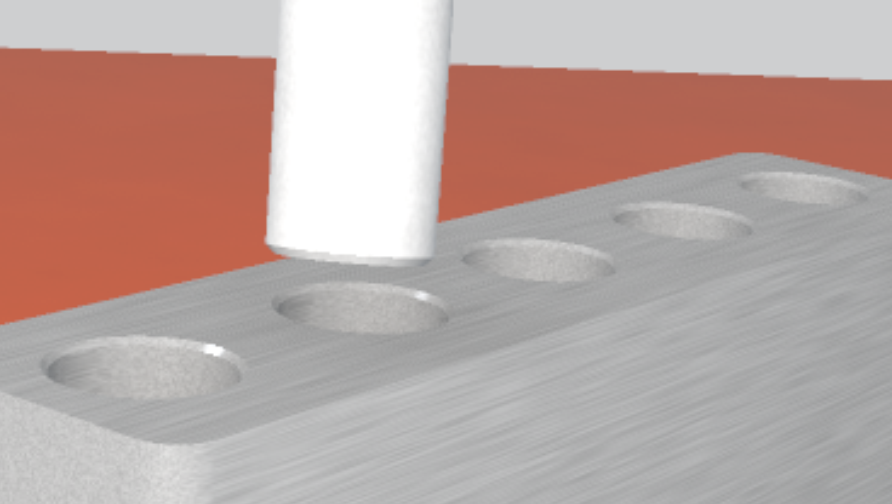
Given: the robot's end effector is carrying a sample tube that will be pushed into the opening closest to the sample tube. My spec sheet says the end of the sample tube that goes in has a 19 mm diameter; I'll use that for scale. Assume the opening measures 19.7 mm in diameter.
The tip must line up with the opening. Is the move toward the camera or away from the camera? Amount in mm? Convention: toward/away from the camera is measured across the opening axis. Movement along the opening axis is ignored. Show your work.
Tip at (349, 258), opening at (363, 306)
Gap along the axis ≈ 6.9 mm
Pushed straight in, it lands at (347, 318)
Its miss has a component of 12.2 px toward the camera
Scale that way ≈ 2.42 px/mm
Offset = 12.2 / 2.42 = 5.0 mm
Final answer: Away, 5.0 mm

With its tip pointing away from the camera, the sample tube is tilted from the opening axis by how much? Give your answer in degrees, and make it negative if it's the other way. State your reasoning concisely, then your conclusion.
If it were straight, the sample tube would be seen about 75° from end-on
It's seen about 87° from end-on
Its tail end leans 87 - 75 = 12° away from the camera, so its tip points toward the camera
Final answer: -12

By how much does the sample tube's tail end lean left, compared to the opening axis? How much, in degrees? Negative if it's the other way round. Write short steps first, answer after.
Tip at (349, 258)
20 mm back along its center line: (361, 77)
If it were straight, that would be at (356, 79)
The difference has a component of 4.9 px right
At about 9.18 px/mm, that's 4.9 / 9.18 = 0.5 mm
Its tail end leans asin(0.5 / 20) = 1° that way, so its tip points left
Final answer: -1
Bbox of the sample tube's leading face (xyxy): [274, 251, 425, 266]
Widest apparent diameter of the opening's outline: 171 px
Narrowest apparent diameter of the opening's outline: 47 px
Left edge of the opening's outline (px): (277, 302)
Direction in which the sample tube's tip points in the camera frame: [-0.09, 0.98, 0.19]
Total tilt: 12°
